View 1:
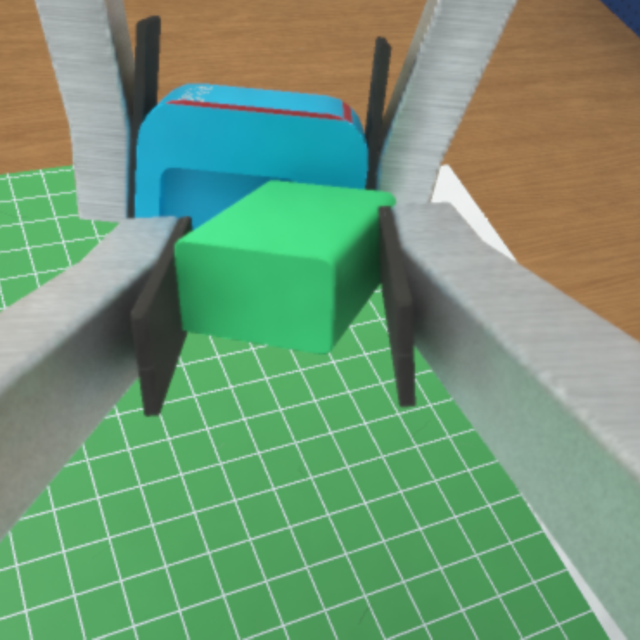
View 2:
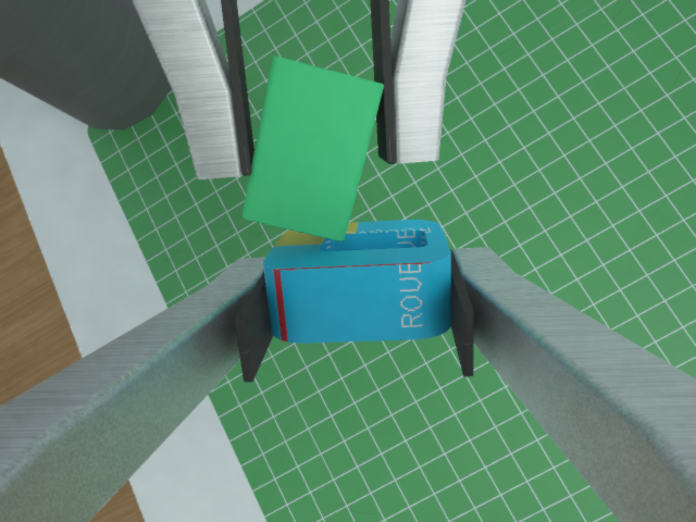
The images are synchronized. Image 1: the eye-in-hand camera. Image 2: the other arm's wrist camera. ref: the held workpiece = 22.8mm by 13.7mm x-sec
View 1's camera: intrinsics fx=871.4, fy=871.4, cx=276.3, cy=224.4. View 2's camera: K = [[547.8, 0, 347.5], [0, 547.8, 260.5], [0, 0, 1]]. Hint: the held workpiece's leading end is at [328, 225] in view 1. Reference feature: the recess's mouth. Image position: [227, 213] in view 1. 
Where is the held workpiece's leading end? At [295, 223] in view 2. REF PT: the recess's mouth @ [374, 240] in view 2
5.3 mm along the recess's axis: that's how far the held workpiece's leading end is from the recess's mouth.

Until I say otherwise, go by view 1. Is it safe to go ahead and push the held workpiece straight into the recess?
Not yet. Swing the held workpiece's tail end 18 degrees right, pivoting on its leading end. Twist it 5 degrees clockwise, as seen from its tail end. Move the held workpiece 17.3 mm left and 2.8 mm farther from the camera. Then slide it straight in.

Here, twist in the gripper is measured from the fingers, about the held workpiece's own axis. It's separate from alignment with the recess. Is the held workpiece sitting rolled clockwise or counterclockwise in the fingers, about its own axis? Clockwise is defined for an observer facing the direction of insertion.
clockwise
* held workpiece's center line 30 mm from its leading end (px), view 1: [261, 287]
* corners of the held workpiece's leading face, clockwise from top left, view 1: [265, 179], [397, 192], [393, 272], [265, 255]
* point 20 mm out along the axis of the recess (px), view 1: [213, 254]
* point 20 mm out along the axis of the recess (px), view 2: [369, 152]
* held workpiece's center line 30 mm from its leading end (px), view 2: [325, 88]
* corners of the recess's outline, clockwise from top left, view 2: [325, 234], [424, 230], [428, 246], [318, 251]
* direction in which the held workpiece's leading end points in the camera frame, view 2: [-0.24, 0.92, 0.30]
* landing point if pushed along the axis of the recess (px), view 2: [297, 245]
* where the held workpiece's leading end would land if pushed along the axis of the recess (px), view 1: [328, 215]
